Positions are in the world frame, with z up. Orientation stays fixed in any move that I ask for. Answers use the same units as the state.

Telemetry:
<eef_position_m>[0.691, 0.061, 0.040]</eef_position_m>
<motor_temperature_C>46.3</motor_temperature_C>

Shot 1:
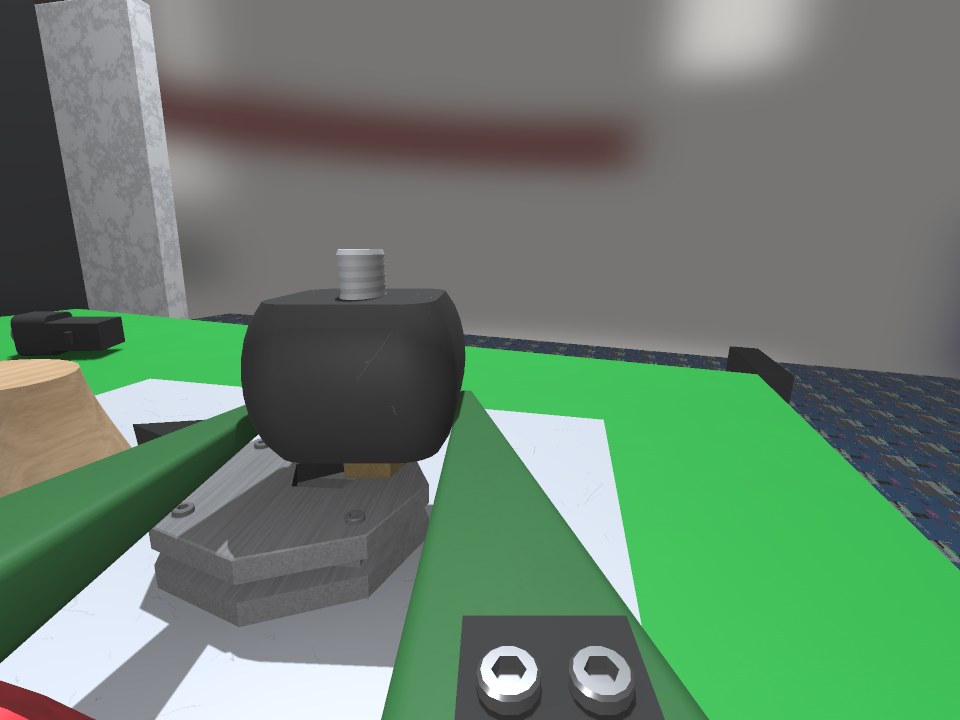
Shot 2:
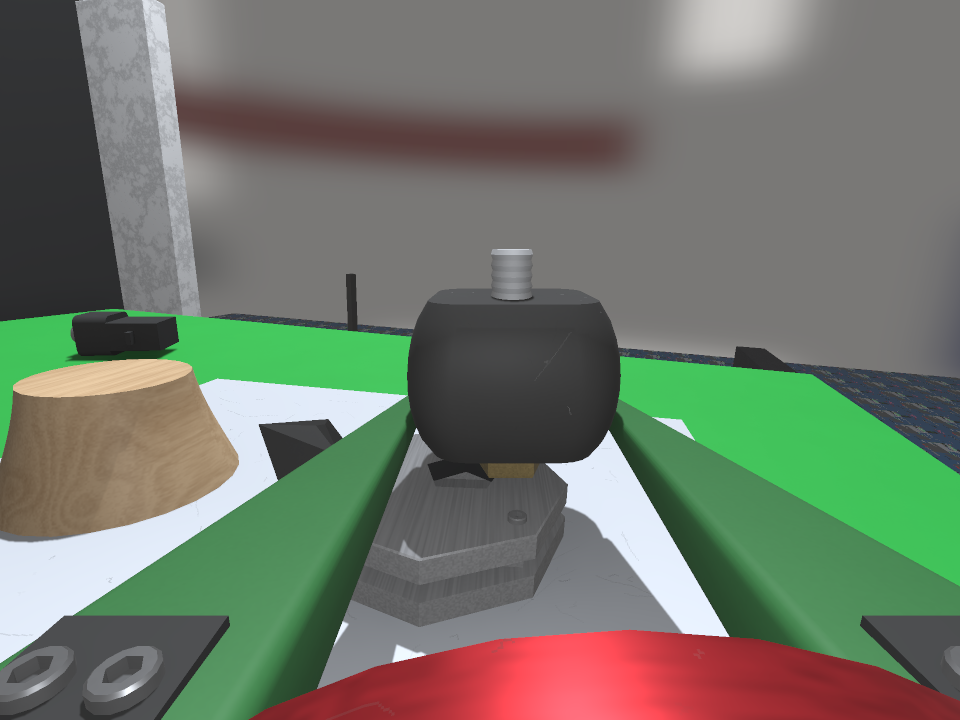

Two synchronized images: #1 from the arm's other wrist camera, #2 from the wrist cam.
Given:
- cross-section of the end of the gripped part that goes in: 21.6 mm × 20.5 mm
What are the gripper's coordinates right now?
[0.691, 0.061, 0.040]

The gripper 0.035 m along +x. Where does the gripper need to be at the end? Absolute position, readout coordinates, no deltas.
[0.726, 0.061, 0.040]
